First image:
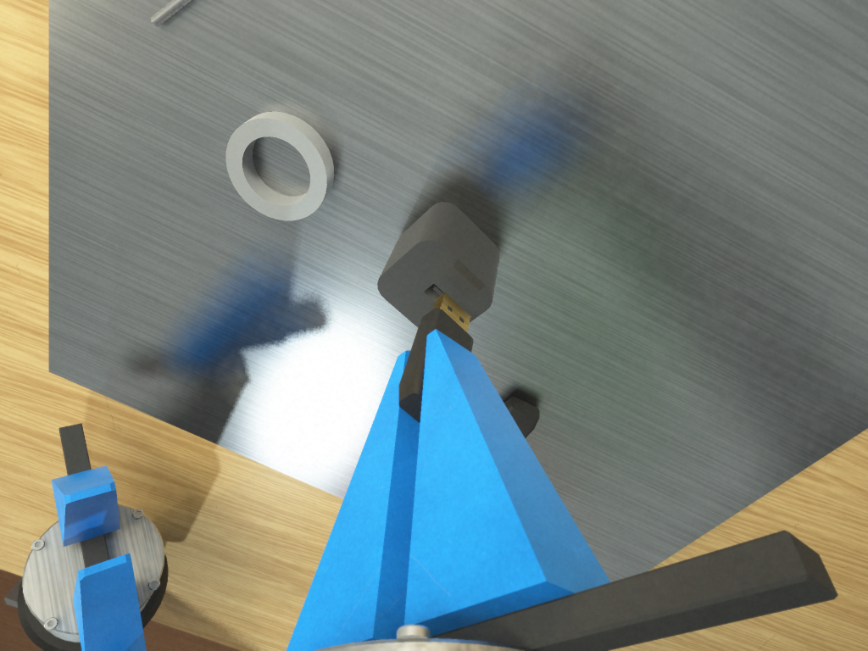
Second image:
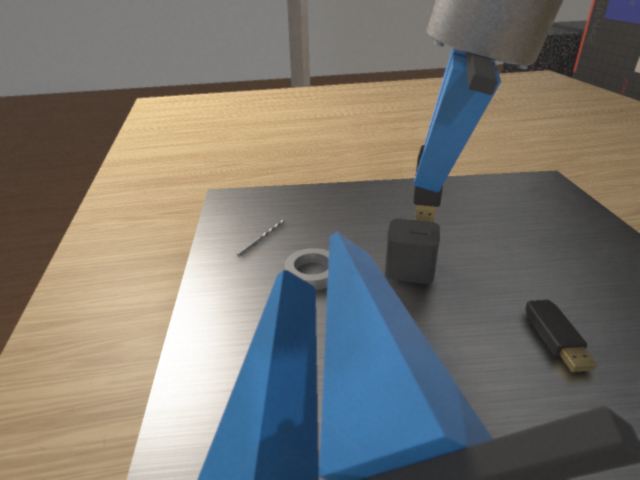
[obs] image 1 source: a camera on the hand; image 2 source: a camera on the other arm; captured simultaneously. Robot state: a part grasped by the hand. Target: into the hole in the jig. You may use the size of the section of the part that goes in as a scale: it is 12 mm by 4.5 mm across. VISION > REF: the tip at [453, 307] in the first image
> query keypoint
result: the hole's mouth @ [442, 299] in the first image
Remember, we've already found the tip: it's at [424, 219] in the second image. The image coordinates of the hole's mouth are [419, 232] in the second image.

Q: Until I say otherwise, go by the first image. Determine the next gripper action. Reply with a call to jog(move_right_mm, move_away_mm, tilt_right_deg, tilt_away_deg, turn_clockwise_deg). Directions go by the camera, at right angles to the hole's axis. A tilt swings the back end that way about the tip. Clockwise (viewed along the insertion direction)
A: jog(-4.2, 2.8, 0, 0, -1)
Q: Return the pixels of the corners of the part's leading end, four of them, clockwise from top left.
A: [435, 299], [445, 291], [471, 316], [461, 323]
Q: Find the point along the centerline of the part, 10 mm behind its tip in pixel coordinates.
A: [448, 326]
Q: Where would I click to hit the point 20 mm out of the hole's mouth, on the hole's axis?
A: [431, 336]
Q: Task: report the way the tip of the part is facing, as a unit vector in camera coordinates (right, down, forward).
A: [0.17, -0.58, 0.80]
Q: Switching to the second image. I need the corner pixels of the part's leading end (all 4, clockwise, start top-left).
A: [415, 217], [434, 219], [434, 222], [414, 220]
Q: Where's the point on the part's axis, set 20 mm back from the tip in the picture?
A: [428, 191]
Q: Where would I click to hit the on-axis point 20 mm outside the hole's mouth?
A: [423, 204]
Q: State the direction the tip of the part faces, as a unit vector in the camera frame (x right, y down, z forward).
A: [0.02, 0.85, 0.53]
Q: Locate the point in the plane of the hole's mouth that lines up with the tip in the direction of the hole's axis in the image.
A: [423, 228]
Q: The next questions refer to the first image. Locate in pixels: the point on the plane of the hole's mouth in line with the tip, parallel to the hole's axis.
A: [456, 296]
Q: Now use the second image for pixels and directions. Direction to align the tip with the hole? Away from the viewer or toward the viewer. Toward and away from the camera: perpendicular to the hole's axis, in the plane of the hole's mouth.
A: Toward
